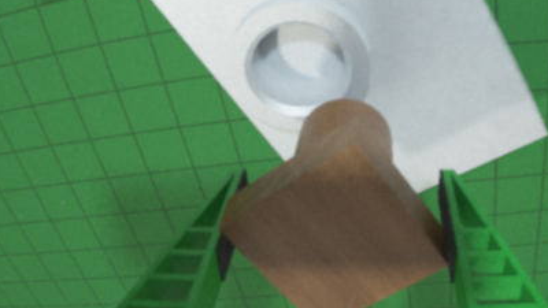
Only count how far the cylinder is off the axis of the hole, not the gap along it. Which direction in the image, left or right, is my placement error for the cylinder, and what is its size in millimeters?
Right, 17.4 mm

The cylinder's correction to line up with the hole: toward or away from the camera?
Toward

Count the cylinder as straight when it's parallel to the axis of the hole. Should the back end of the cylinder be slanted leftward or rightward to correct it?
It should be slanted rightward.

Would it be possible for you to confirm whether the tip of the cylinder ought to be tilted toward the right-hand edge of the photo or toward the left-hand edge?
It ought to be tilted toward the left-hand edge.

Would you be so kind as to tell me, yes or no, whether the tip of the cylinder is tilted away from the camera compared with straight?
Yes

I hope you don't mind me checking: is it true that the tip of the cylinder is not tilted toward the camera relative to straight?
Yes
